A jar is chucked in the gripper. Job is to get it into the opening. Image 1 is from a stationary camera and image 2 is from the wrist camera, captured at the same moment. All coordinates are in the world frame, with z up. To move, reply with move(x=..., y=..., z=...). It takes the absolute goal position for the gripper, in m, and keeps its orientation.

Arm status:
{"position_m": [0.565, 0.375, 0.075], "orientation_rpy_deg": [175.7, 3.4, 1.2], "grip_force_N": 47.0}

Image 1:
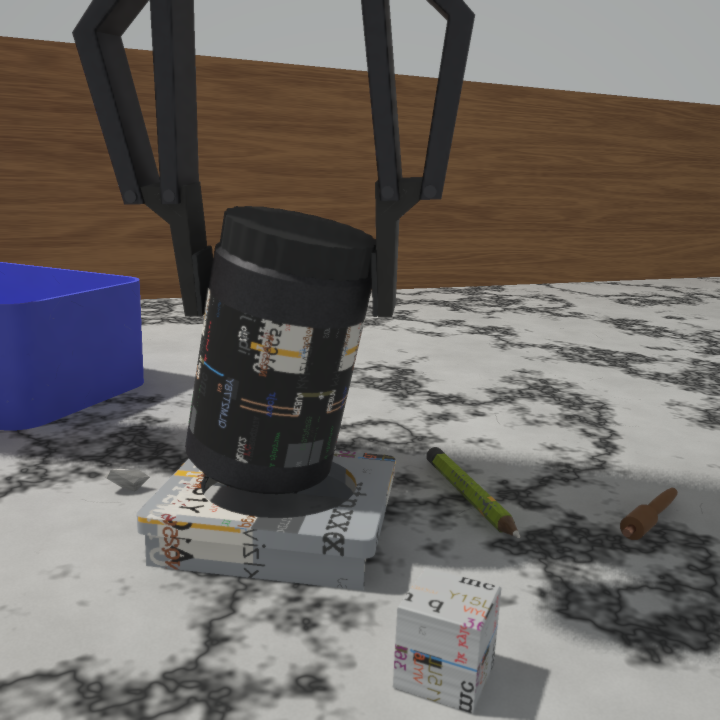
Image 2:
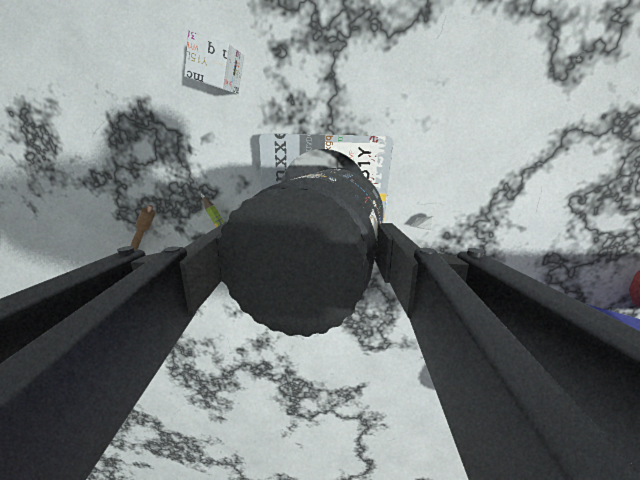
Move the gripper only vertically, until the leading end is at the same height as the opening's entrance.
move(x=0.565, y=0.375, z=0.069)
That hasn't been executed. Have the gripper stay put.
move(x=0.565, y=0.375, z=0.075)
